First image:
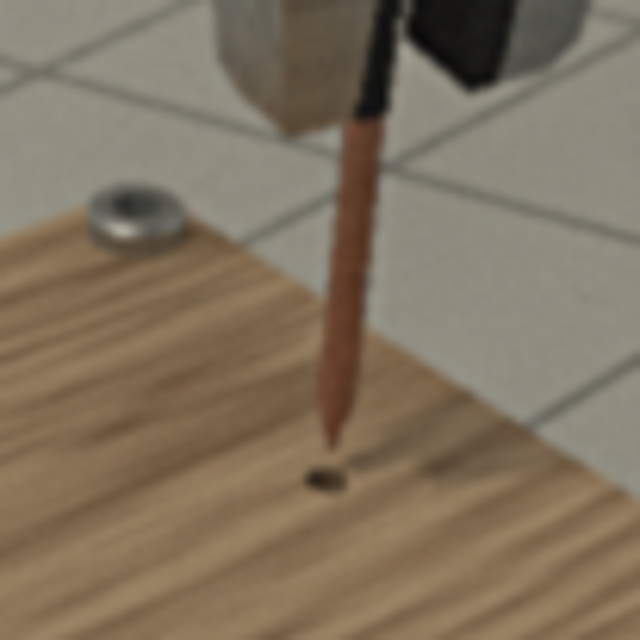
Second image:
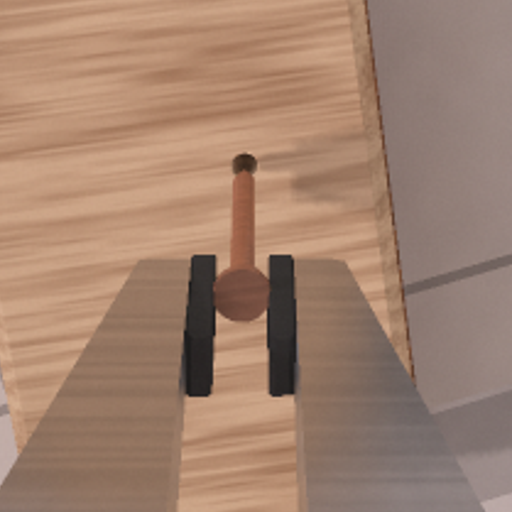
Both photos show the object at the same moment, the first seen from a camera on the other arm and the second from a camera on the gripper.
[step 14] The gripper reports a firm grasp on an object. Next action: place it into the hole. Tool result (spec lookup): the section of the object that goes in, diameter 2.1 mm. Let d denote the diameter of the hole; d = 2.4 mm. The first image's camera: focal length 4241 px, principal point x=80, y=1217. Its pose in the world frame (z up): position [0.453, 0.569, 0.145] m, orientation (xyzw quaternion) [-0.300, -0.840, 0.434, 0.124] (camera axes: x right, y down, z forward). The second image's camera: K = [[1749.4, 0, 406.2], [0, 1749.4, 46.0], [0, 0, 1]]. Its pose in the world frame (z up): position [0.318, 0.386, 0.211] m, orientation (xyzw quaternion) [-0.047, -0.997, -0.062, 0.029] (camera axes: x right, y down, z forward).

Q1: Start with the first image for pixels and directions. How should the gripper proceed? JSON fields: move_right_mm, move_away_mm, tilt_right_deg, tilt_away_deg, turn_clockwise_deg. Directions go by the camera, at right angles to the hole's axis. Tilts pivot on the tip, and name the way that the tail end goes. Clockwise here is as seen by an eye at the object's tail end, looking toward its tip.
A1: {"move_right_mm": 0.1, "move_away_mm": 0.0, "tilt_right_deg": 0, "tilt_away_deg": 0, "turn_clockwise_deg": 0}

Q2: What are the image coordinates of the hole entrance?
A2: x=329, y=478

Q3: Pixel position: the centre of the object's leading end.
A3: x=330, y=450

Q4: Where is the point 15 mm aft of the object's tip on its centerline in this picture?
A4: x=358, y=187

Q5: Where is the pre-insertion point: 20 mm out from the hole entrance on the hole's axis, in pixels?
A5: x=365, y=126

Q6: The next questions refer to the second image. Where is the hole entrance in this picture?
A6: x=244, y=165

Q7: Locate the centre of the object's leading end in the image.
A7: x=244, y=171

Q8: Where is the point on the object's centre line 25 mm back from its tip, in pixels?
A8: x=242, y=276

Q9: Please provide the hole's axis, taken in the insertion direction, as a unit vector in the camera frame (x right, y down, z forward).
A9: [-0.08, -0.27, 0.96]

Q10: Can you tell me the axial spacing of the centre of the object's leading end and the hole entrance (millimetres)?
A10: 1.7 mm

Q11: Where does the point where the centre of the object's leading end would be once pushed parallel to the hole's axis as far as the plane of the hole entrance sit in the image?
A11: x=244, y=165

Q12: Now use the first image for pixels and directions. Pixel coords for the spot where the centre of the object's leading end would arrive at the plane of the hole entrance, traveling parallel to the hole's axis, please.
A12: x=328, y=478
